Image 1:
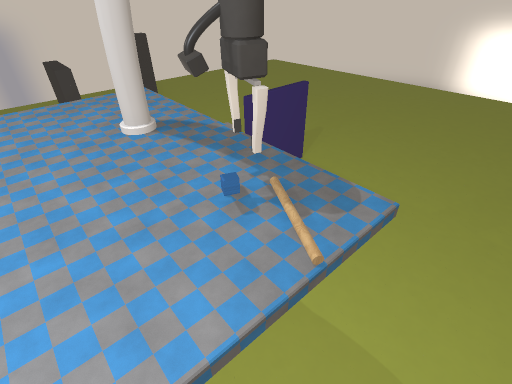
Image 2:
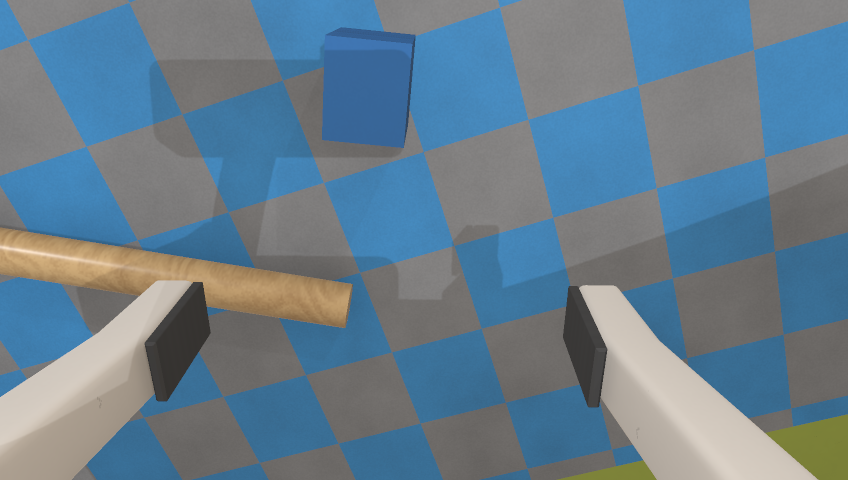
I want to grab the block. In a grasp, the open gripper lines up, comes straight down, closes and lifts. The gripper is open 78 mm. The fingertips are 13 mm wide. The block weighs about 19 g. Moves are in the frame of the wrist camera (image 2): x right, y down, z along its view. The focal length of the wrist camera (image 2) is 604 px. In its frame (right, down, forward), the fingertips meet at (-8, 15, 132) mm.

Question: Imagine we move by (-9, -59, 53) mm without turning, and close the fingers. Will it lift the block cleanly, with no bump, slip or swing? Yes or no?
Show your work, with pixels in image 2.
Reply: Open fingertips: (241, 95) and (495, 97)
Their height above the table: 16 mm
Way in: clear.
The fingers overlap it by 15 mm from their tips.
Width at the pads: 24 mm
Once gripped, the pads press on it head-on.
Weight: about 19 g
Center of mass: (371, 84), 3 mm horizontally from the middle of where it's gripped
The pads can hold that.
Answer: Yes

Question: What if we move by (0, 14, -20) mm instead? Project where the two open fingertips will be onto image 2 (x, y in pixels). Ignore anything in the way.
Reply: (170, 395) and (589, 401)

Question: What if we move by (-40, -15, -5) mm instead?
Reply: (7, 236) and (379, 240)

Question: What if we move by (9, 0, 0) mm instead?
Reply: (247, 307) and (605, 311)

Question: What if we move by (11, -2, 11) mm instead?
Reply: (270, 294) and (600, 298)

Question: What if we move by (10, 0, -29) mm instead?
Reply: (203, 326) and (662, 332)

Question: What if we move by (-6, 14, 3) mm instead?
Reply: (183, 367) and (532, 371)
